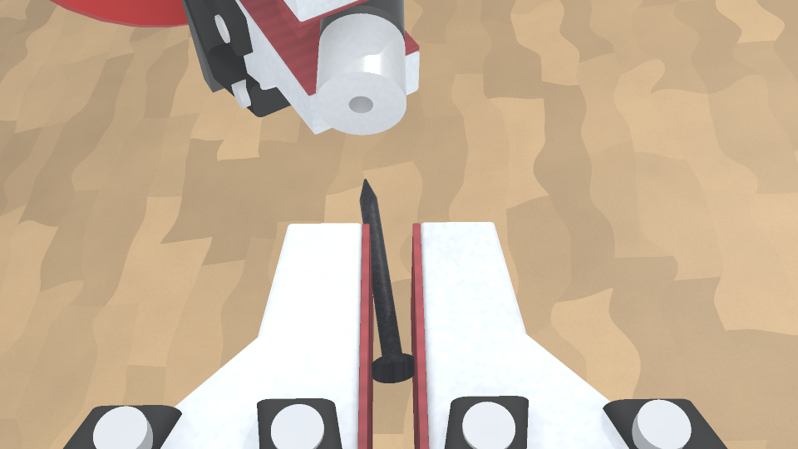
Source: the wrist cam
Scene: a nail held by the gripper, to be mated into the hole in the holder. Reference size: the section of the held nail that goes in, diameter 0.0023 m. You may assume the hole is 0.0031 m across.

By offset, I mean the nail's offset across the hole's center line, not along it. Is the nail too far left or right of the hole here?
right
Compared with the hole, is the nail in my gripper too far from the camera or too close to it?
It's too far from the camera.
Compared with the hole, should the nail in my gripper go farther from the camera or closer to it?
It should go closer to the camera.
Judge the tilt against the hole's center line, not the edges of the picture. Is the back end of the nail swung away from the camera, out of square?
No
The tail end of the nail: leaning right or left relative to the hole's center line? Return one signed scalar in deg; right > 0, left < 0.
7
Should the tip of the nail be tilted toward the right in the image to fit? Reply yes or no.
yes
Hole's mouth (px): (361, 104)
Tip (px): (365, 179)
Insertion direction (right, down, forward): [-0.01, -0.82, 0.57]
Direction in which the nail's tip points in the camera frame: [-0.14, -0.78, 0.60]
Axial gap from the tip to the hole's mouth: 5.7 mm
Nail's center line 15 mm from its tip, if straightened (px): (363, 279)
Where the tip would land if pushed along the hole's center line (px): (365, 146)
